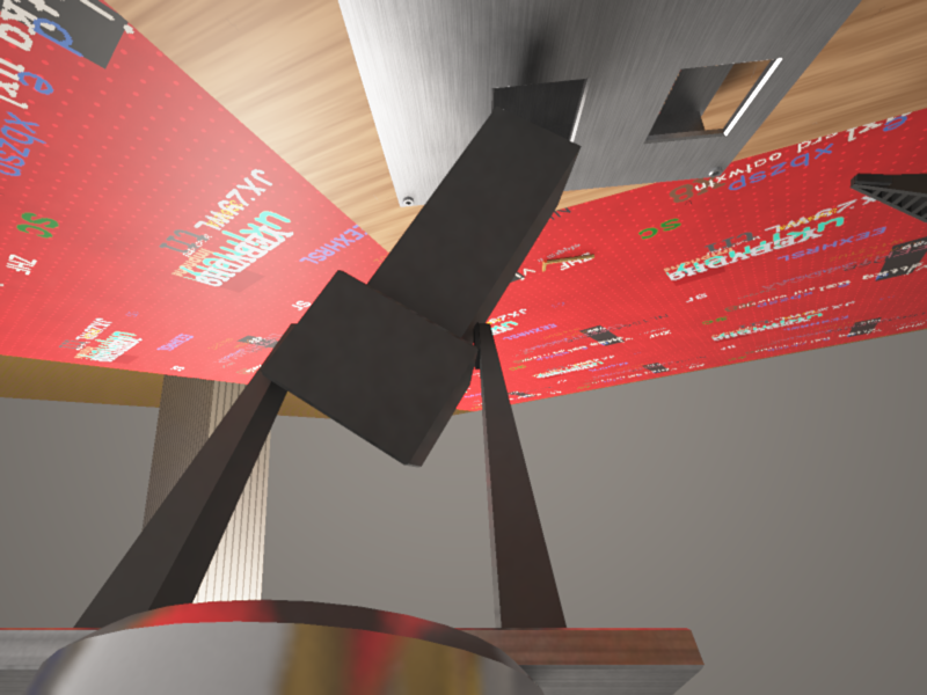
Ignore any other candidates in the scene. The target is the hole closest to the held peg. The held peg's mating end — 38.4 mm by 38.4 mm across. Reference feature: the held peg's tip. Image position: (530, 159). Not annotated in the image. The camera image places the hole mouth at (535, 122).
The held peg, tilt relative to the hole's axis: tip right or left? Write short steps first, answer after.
Tip at (530, 159)
50 mm back along its center line: (474, 243)
If it were straight, that would be at (545, 258)
The difference has a component of 67.5 px left
At about 2.45 px/mm, that's 67.5 / 2.45 = 27.6 mm
Its rear end leans asin(27.6 / 50) = 34° that way, so its tip points right
Answer: Right

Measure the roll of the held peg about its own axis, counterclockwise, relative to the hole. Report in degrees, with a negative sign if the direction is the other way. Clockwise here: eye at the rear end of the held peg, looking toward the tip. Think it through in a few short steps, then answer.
Across its tip, its midline runs from (494, 141) to (567, 177)
Matched to the hole, that would run from (494, 143) to (568, 175)
So it's rolled about 4° clockwise
Answer: -4

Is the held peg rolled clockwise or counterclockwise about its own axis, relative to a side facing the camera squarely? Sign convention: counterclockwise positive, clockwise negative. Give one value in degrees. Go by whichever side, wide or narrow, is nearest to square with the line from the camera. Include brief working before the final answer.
Across its tip, its midline runs from (494, 141) to (567, 177)
Square to the camera, that would run from (496, 134) to (563, 183)
So it's rolled about 14° counterclockwise
Answer: 14

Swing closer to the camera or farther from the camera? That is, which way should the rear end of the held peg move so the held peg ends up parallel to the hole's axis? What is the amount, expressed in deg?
11 deg farther
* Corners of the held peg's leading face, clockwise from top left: (498, 107), (580, 145), (557, 203), (490, 169)
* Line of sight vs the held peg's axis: 50 deg
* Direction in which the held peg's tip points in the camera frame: [0.51, -0.82, 0.26]
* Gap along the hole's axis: 19.5 mm
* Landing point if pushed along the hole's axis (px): (525, 124)
